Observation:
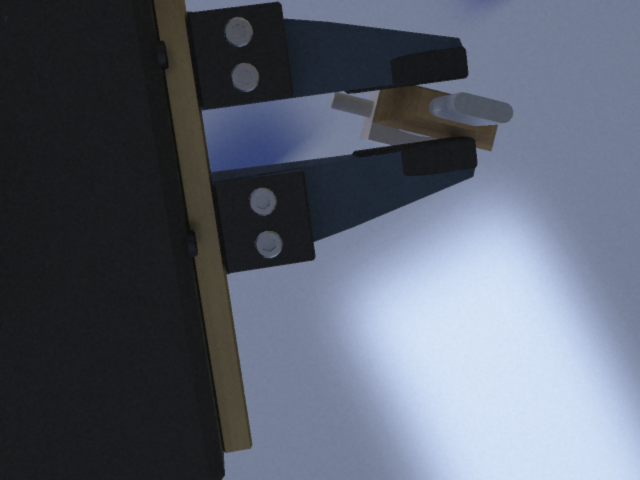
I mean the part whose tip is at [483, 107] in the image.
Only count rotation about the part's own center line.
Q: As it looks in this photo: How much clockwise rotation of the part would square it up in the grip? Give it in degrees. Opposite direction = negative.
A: -21
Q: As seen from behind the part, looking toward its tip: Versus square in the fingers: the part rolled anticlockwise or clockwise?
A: anticlockwise
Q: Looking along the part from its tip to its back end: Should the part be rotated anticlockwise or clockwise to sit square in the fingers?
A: anticlockwise
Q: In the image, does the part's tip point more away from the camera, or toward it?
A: toward
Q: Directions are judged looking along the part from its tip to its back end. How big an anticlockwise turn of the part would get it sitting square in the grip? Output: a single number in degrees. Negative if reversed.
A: 21
